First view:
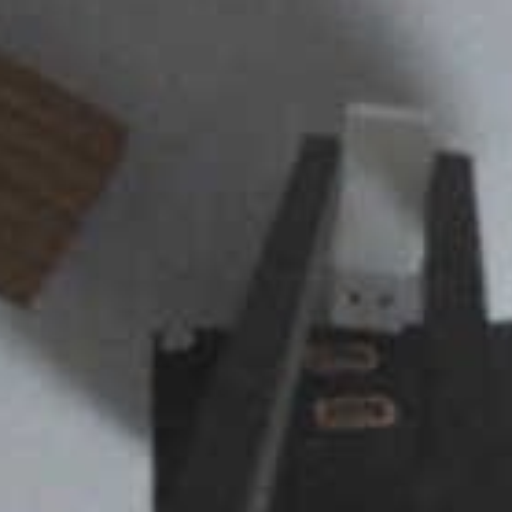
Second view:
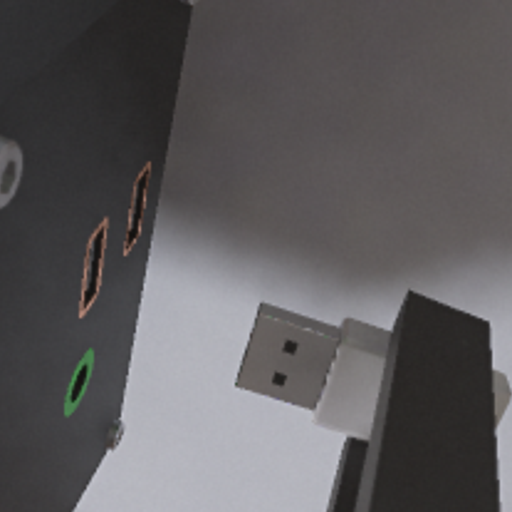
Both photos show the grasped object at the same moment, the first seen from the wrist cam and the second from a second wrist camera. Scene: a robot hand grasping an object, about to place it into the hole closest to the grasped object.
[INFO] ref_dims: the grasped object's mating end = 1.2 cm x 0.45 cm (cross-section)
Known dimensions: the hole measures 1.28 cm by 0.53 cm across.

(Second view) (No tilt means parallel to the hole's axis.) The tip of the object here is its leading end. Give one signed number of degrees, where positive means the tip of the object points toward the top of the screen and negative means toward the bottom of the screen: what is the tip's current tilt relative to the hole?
-3.3
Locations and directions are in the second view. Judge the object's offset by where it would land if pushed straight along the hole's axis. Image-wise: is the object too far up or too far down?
Too far down
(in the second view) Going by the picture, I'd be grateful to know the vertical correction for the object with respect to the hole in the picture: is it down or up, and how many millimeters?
Up, 2.0 mm
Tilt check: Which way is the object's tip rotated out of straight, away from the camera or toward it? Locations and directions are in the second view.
The tip is rotated 5.7° toward the camera.
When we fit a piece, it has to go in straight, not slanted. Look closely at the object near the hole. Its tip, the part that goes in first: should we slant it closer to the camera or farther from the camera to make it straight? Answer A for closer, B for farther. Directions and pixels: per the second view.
B
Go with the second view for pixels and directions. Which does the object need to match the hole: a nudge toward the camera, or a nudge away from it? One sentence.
It needs a nudge away from the camera.
